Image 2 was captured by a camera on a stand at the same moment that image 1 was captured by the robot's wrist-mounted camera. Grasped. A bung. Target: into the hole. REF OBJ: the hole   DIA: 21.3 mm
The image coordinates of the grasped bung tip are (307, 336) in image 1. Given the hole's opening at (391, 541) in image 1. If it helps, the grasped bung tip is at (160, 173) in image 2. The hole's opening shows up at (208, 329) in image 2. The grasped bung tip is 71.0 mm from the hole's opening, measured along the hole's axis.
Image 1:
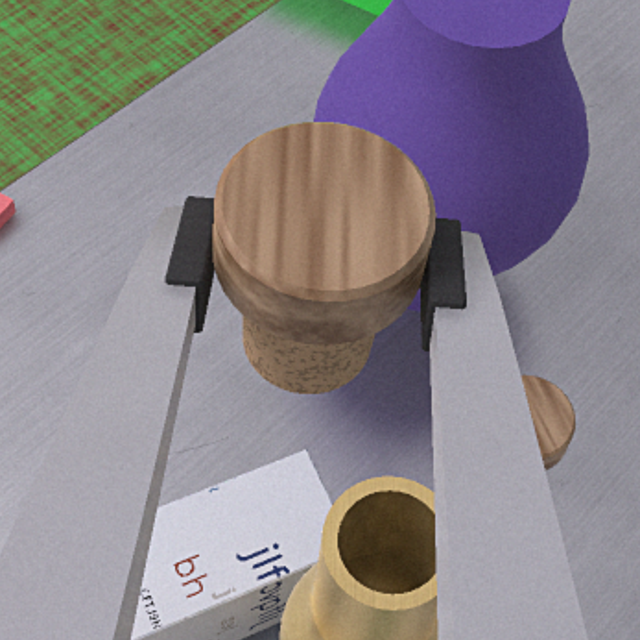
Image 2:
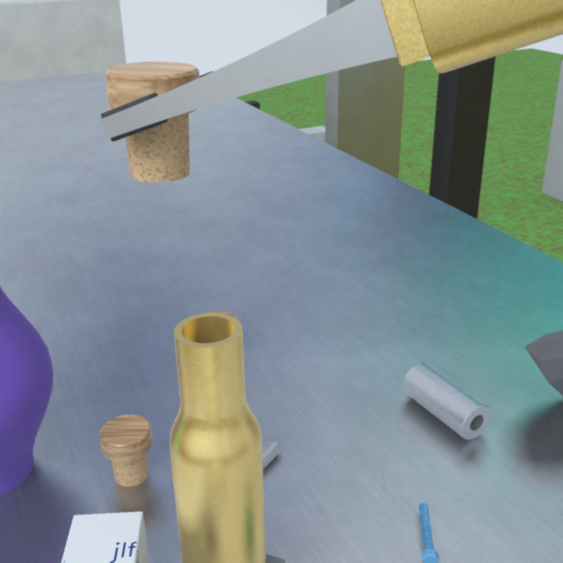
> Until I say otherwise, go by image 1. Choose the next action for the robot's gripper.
Move the bung 20.3 mm to the right. Then guide it straight in.
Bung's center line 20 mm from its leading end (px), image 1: (317, 264)
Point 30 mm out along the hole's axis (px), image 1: (408, 475)
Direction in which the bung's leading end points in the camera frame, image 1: [-0.13, 0.59, 0.80]
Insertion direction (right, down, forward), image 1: [-0.10, 0.59, 0.80]
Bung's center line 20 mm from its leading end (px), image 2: (155, 114)
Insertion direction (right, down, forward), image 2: [0.01, 0.89, 0.45]
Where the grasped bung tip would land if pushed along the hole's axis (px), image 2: (176, 353)
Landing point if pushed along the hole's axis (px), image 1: (289, 523)
